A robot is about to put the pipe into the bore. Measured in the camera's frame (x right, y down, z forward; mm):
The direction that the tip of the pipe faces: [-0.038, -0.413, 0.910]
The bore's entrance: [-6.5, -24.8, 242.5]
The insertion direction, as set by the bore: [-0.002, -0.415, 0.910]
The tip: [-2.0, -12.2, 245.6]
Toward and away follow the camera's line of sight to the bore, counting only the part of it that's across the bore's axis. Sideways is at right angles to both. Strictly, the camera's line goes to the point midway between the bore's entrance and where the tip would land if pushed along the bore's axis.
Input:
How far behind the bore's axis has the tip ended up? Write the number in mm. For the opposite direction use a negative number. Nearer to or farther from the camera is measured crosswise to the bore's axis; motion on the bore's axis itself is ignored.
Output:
12.5
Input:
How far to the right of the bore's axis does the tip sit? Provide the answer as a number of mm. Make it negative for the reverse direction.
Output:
5.0
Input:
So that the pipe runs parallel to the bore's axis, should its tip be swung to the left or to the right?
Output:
right
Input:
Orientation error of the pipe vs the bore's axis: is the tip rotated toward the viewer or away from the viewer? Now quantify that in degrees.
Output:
0°
